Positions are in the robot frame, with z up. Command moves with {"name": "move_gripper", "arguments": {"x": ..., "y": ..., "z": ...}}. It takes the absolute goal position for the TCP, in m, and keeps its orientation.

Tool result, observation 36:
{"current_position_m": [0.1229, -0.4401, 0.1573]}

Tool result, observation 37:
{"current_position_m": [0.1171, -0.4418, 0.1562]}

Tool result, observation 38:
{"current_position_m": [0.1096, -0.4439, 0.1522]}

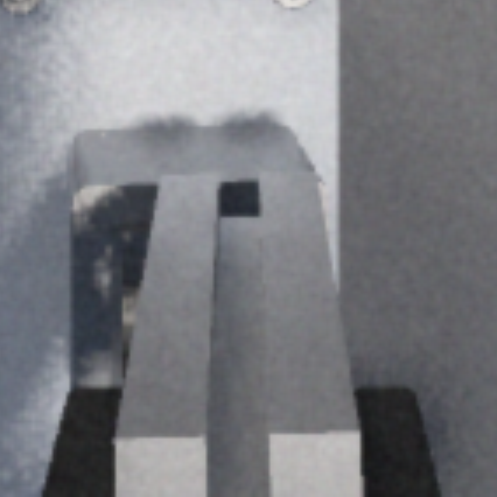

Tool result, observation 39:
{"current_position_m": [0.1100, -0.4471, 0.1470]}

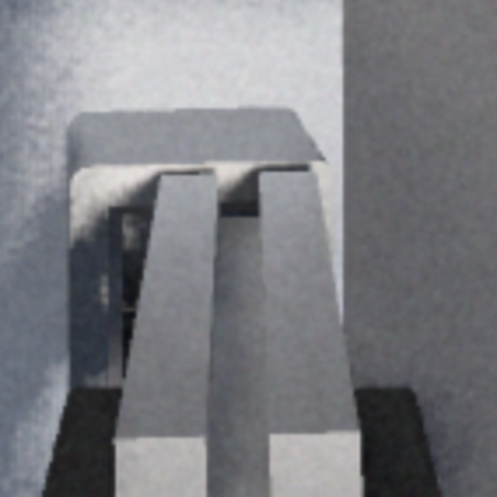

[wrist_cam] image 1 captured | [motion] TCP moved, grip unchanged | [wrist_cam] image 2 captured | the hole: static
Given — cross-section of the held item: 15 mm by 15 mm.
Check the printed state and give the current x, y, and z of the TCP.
[0.1100, -0.4471, 0.1470]
